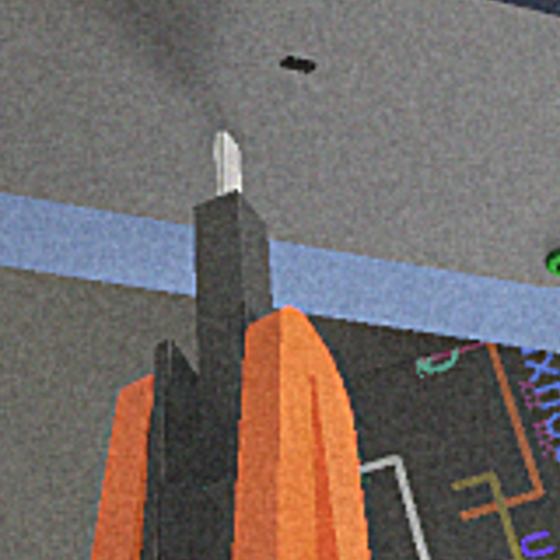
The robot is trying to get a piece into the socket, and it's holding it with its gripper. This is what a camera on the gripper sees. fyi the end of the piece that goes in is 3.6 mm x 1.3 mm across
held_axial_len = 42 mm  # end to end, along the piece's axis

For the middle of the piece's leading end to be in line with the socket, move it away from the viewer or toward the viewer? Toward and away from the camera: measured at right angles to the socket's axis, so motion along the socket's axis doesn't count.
toward
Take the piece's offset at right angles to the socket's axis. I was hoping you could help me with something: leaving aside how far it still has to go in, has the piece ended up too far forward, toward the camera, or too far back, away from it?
back
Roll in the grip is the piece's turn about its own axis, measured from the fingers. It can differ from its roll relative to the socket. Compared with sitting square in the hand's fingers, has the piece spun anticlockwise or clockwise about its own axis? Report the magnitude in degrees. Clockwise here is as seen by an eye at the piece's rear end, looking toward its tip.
Hard to tell from this view: somewhere between 14° clockwise and 21° anticlockwise. A closer look or another angle would help.
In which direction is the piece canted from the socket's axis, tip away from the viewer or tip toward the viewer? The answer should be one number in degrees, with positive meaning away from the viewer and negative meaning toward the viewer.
+7
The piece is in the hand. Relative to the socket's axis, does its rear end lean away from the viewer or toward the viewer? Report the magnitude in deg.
toward, 7°
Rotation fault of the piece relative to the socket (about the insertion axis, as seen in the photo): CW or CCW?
CW
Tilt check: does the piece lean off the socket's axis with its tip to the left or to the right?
right
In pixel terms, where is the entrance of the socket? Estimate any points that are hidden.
(298, 64)
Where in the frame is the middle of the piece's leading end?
(227, 140)
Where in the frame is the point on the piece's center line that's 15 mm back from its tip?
(232, 254)
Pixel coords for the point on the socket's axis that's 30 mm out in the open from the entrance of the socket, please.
(369, 316)
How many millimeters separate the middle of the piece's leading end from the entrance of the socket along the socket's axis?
0 mm
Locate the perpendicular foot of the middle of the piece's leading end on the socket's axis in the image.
(299, 67)
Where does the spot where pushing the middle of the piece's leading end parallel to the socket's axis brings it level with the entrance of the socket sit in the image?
(226, 137)
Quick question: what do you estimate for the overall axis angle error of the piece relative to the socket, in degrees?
10°
